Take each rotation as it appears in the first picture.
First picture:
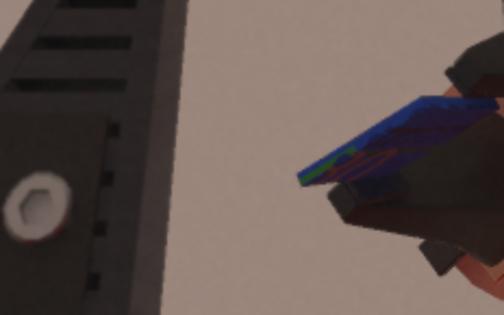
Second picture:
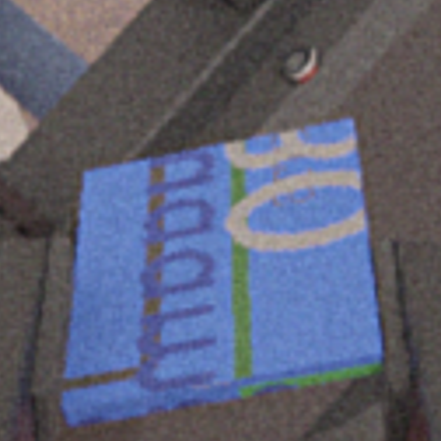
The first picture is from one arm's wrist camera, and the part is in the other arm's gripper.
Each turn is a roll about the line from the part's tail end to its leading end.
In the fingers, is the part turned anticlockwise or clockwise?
Clockwise
